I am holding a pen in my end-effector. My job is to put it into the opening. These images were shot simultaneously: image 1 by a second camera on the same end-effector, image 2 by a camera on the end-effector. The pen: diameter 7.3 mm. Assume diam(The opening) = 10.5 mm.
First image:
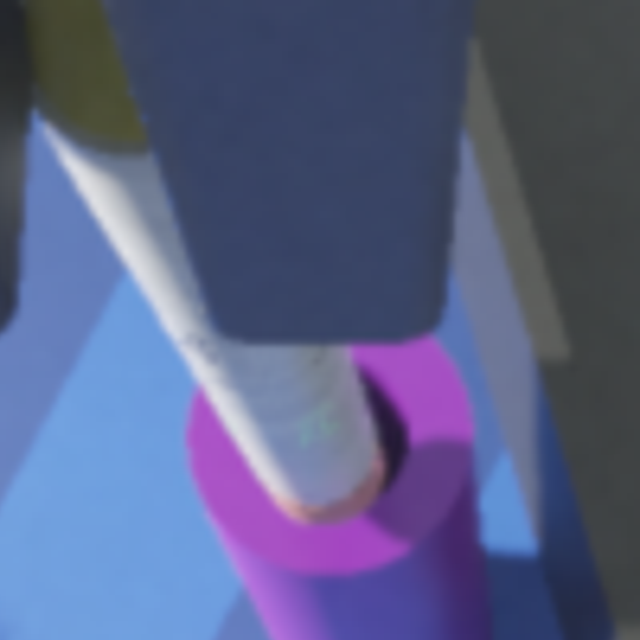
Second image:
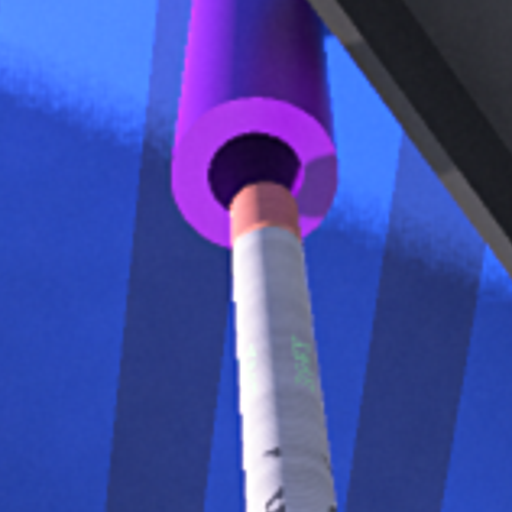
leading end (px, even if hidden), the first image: (326, 471)
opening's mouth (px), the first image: (329, 434)
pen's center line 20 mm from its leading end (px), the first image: (299, 412)
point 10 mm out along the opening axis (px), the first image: (315, 387)
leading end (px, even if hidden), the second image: (264, 207)
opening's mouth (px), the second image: (255, 175)
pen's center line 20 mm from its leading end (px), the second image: (274, 313)
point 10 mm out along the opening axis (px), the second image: (254, 215)
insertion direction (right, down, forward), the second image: [-0.07, -0.30, 0.95]
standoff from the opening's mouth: 2.1 mm
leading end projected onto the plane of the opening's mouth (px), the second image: (264, 199)
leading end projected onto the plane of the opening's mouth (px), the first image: (328, 480)

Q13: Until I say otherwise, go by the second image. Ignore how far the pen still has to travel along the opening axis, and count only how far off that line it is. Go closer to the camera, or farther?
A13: Closer.

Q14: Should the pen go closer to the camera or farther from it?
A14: Closer

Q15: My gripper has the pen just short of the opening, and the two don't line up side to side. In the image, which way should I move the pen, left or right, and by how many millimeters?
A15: Left, 1.0 mm

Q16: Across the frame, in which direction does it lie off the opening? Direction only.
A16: right

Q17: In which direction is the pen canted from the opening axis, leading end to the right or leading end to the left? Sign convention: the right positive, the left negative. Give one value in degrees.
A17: -2.8

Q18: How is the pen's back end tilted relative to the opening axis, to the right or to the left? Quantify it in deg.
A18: right, 2.8°

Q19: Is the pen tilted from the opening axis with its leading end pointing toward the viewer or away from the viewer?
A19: toward
